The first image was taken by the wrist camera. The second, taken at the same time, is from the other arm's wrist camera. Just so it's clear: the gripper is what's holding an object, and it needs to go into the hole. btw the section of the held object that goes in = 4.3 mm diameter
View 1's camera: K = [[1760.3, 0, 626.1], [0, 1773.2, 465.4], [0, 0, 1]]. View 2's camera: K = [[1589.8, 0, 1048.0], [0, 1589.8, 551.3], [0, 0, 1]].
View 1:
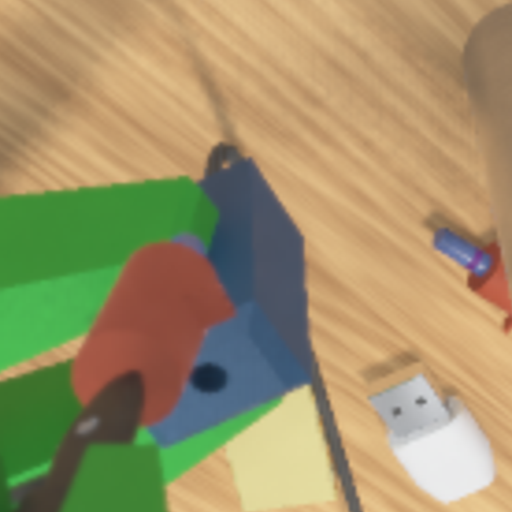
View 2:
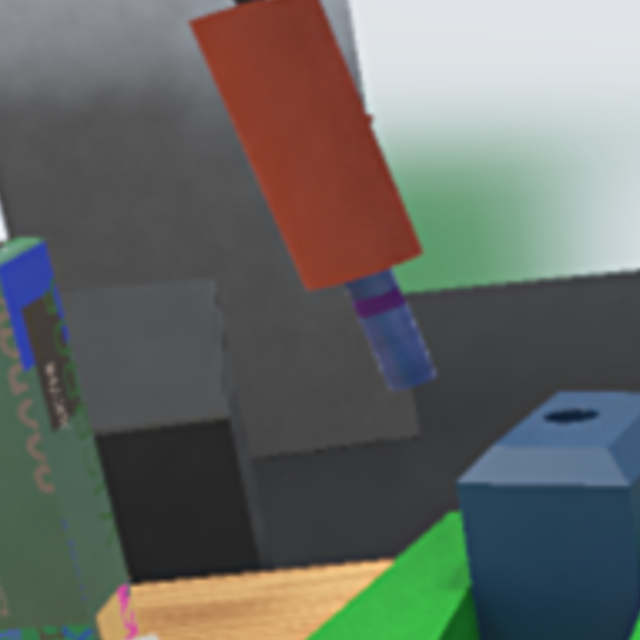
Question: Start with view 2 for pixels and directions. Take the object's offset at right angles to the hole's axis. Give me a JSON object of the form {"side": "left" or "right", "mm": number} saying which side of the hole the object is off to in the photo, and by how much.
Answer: {"side": "left", "mm": 13.0}
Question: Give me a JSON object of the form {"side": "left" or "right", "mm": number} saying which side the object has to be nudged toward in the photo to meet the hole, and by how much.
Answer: {"side": "right", "mm": 13.0}
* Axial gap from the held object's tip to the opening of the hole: 0.6 mm
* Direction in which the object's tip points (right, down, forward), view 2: [0.25, 0.89, 0.37]
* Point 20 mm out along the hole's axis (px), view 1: (207, 488)
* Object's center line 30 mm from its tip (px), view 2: (273, 53)
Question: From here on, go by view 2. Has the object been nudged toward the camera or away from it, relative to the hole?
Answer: Away from it
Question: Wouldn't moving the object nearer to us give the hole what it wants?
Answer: Yes
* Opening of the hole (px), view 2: (571, 415)
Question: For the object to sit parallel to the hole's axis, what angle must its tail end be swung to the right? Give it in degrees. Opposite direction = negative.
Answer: 14
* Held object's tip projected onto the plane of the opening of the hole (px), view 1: (187, 247)
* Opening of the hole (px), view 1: (208, 379)
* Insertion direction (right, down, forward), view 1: [-0.17, -0.65, 0.74]
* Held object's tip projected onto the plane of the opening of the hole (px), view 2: (414, 388)
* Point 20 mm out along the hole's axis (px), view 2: (545, 182)
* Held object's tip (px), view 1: (187, 250)
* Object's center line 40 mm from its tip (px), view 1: (113, 407)
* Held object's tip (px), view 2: (413, 382)
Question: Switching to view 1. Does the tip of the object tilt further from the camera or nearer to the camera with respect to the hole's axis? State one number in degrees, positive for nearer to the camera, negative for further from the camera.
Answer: -12
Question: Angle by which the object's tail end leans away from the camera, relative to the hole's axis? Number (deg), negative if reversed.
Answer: -12
